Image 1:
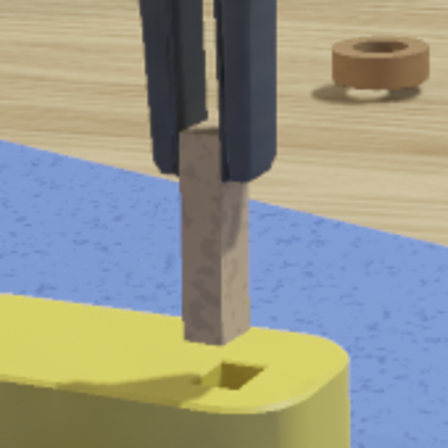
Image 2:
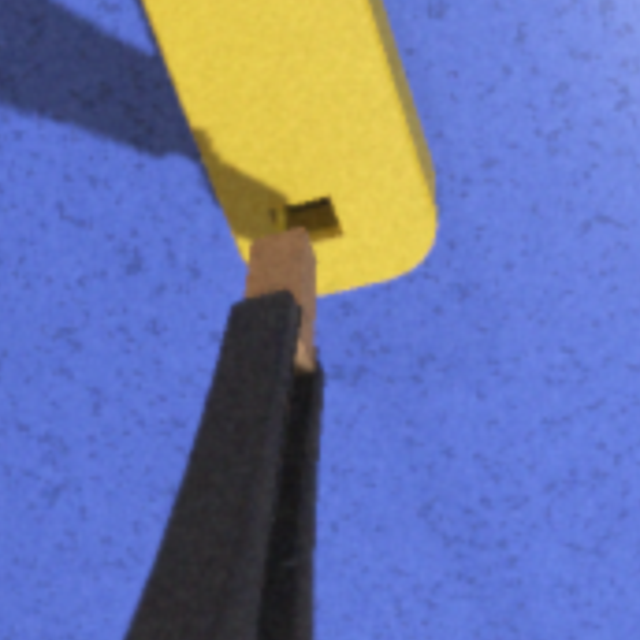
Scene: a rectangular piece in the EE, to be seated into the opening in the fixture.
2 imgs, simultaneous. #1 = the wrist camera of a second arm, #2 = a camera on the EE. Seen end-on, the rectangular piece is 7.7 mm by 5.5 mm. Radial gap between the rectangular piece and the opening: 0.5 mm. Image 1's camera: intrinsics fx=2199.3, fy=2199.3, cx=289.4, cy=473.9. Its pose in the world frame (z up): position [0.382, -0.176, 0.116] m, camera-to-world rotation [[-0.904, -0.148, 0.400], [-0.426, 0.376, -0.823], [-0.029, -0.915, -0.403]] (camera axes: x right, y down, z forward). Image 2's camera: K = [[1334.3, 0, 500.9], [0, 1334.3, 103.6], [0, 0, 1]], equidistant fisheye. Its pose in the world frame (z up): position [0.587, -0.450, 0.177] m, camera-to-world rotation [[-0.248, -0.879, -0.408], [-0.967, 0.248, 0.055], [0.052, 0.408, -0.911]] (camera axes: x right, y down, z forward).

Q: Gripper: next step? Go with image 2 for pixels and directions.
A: Tilt the rectangular piece's back end 3 degrees to the left, pivoting on its tip. Shift the rectangular piece 2.4 mm to the right and 1.1 mm toward the viewer. Then guide it straight in.
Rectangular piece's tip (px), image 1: (216, 335)
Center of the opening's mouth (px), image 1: (228, 374)
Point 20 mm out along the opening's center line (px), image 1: (222, 224)
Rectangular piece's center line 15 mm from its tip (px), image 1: (214, 219)
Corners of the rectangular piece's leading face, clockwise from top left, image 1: (182, 341), (211, 324), (249, 329), (222, 346)
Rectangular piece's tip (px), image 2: (284, 250)
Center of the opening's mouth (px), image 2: (306, 224)
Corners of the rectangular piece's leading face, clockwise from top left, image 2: (250, 240), (304, 226), (317, 259), (264, 274)
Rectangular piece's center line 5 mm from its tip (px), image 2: (282, 269)
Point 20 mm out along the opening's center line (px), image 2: (294, 300)
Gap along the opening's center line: 6.2 mm
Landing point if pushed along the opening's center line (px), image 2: (288, 228)
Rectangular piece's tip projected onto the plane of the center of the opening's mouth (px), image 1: (218, 381)
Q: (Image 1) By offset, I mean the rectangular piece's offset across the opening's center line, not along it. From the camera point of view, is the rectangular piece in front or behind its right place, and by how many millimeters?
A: In front, 2.3 mm
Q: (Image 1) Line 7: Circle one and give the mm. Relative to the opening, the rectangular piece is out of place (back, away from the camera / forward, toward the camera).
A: Forward, toward the camera, 2.3 mm
